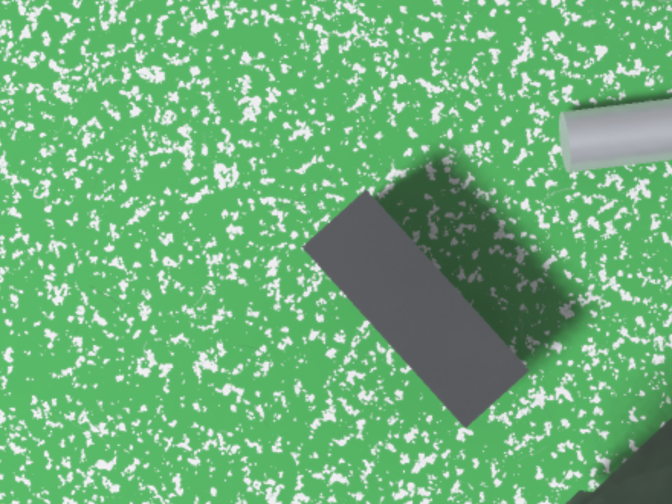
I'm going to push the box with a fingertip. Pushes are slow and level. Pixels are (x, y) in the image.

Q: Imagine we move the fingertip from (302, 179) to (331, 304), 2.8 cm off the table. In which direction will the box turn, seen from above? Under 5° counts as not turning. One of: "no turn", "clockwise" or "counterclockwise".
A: counterclockwise
